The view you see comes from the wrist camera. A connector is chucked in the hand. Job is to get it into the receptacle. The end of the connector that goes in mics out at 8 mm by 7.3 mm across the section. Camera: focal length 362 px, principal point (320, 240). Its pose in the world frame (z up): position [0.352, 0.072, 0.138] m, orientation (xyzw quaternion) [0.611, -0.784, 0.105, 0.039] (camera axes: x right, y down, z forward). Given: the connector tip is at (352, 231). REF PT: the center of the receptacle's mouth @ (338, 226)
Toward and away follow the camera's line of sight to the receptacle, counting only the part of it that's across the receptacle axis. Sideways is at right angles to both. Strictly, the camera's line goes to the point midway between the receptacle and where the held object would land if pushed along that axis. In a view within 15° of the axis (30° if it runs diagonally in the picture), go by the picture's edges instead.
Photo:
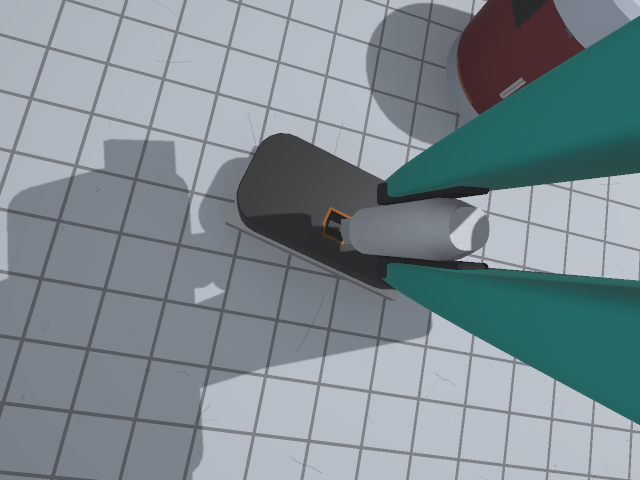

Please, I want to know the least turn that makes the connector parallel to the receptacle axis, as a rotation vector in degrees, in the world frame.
[-9, 10, 0]
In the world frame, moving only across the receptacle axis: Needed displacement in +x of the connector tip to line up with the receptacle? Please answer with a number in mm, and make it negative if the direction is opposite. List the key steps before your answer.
Move down in the image ≈ -3.6 mm, along [-0.96, -0.27, 0.00]
Move away from the camera ≈ -0.4 mm, along [0.27, -0.96, 0.00]
x: -3.6 × -0.96 + -0.4 × 0.27 = 3.3 mm
Final answer: 3.3
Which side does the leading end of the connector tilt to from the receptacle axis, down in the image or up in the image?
up
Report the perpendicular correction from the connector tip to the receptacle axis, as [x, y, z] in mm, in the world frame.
[3.3, 1.3, 0.0]
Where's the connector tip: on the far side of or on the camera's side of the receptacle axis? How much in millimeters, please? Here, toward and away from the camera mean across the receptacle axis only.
0.4 mm to the far side
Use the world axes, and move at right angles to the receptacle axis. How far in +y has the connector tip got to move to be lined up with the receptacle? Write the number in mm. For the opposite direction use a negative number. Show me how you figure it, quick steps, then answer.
Move down in the image ≈ -3.6 mm, along [-0.96, -0.27, 0.00]
Move away from the camera ≈ -0.4 mm, along [0.27, -0.96, 0.00]
y: -3.6 × -0.27 + -0.4 × -0.96 = 1.4 mm
Final answer: 1.4
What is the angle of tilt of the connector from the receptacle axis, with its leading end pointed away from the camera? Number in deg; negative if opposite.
-6
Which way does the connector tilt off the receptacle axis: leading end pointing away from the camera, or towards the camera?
towards
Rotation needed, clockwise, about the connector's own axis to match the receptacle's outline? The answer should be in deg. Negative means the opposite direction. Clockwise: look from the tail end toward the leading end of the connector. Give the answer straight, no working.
26
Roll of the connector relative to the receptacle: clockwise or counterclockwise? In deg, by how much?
26 degrees counterclockwise
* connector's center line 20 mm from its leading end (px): (389, 230)
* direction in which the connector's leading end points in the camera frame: [-0.37, -0.01, 0.93]
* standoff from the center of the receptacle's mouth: 9.2 mm
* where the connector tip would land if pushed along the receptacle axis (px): (344, 235)
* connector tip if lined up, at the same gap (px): (345, 222)
